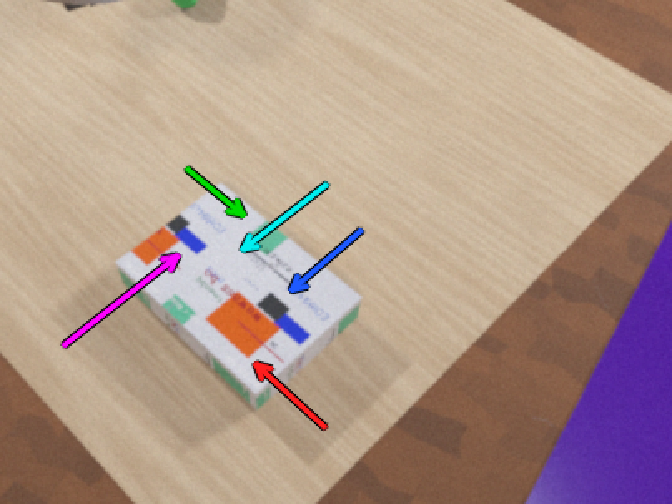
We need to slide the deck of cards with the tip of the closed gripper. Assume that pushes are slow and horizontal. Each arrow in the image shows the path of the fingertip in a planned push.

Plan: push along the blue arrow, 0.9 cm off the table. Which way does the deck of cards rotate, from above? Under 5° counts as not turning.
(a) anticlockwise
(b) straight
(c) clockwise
c
